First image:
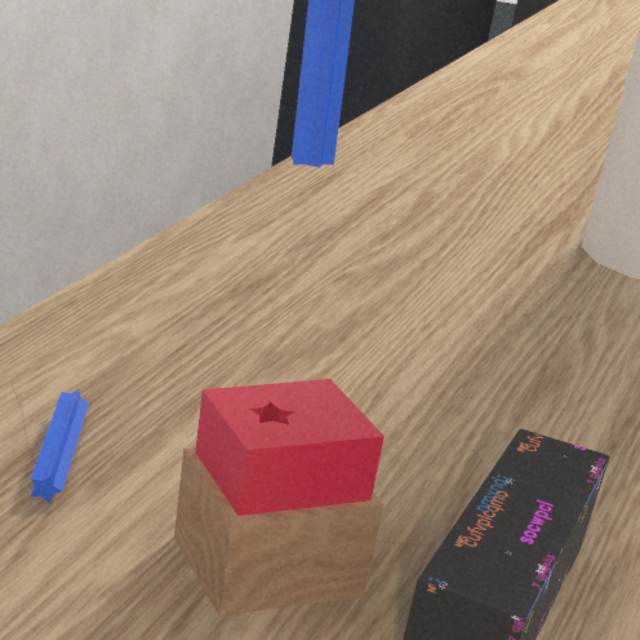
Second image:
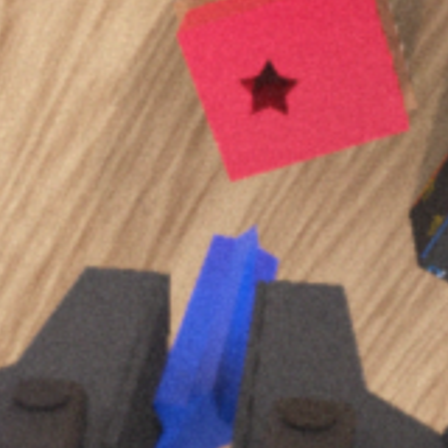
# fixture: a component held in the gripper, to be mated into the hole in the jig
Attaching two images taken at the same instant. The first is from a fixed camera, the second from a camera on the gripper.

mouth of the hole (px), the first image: (272, 414)
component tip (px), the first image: (310, 163)
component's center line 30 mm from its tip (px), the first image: (326, 25)
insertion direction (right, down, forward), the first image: [-0.06, 0.85, 0.52]
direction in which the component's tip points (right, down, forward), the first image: [-0.05, 0.91, 0.42]
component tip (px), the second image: (242, 256)
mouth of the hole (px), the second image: (269, 90)
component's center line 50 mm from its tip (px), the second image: (202, 403)
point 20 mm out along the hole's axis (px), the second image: (263, 121)
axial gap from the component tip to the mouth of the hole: 68.9 mm
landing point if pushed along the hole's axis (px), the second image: (265, 112)
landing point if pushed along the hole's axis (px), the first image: (271, 422)

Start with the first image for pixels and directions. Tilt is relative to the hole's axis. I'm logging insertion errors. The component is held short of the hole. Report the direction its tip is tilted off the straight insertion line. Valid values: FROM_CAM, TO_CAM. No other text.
TO_CAM

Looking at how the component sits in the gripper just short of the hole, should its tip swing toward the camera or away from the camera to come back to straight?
Its tip should swing 6° away from the camera.

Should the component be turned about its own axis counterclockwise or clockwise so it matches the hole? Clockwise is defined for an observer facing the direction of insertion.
counterclockwise

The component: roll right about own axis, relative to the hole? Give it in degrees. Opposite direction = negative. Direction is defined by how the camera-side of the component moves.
-21

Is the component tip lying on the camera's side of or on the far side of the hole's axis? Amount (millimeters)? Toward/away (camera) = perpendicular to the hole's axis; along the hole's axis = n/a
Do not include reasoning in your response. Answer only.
camera's side, 4.8 mm

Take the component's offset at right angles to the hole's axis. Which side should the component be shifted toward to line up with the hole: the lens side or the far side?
the far side

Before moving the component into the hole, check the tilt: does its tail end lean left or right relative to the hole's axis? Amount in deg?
left, 2 degrees
